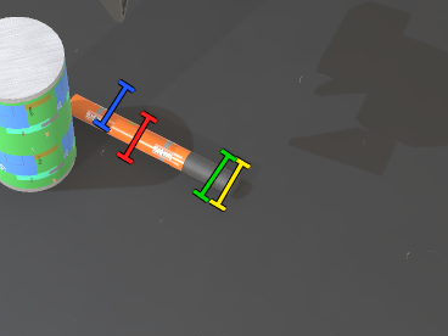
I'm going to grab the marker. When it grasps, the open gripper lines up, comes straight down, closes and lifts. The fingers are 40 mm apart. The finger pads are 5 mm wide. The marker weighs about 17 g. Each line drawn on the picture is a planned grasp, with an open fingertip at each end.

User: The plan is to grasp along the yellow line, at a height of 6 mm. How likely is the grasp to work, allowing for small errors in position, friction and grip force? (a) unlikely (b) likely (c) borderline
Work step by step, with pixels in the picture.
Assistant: Open fingertips: (217, 205) and (242, 162)
Way in: clear.
The fingers overlap it by 11 mm from their tips.
Width at the pads: 15 mm
Once gripped, the pads press on it head-on.
Weight: about 17 g
Center of mass: (152, 144), 65 mm horizontally from the middle of where it's gripped
The pads can hold that.
Answer: b
